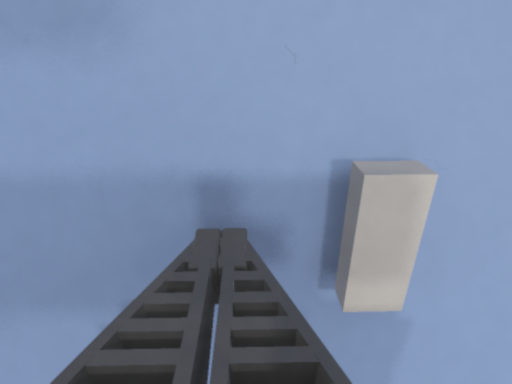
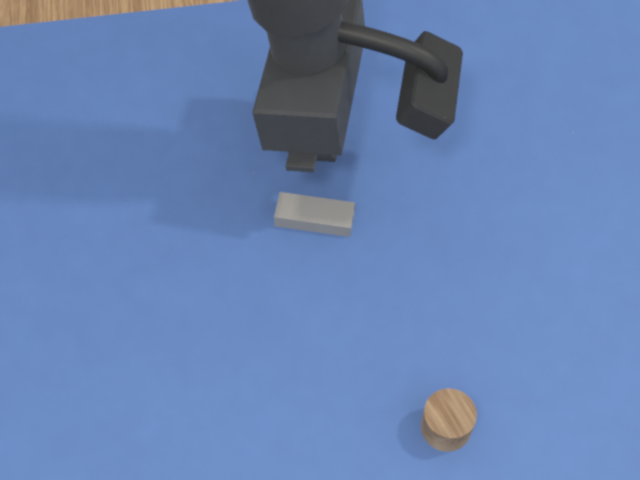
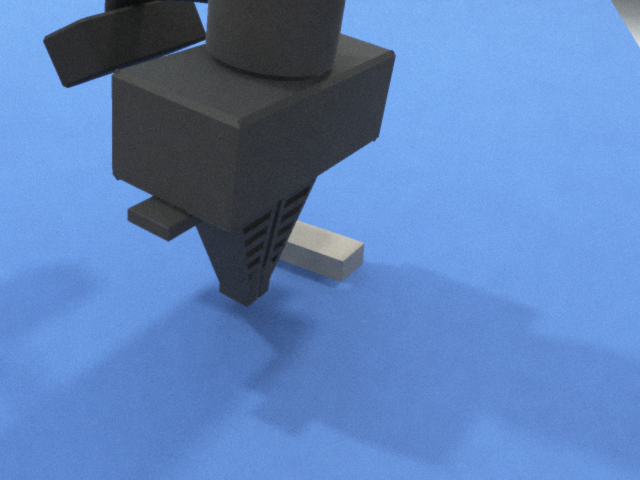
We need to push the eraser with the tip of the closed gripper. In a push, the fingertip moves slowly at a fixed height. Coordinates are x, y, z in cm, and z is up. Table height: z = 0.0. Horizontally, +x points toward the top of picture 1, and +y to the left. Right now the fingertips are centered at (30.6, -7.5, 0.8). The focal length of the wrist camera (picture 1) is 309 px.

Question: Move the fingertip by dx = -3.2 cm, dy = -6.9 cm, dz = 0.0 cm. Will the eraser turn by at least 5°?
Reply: Yes

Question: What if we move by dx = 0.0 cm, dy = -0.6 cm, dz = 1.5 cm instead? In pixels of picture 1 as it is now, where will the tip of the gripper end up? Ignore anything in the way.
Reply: (236, 273)

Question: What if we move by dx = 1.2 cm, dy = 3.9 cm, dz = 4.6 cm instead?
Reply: (11, 331)

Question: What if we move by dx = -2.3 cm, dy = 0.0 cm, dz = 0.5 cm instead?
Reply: (224, 305)
